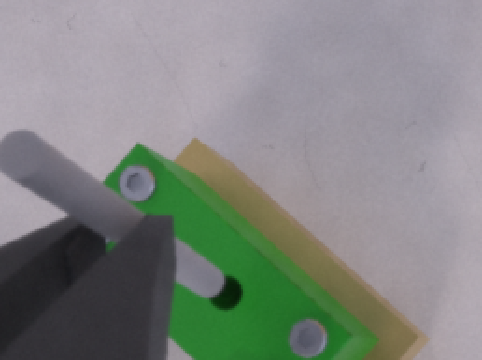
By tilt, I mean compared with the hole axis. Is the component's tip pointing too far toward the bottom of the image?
Yes
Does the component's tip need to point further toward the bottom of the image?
No
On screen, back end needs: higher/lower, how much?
Lower, 7°
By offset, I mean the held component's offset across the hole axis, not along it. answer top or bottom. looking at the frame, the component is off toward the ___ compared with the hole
top
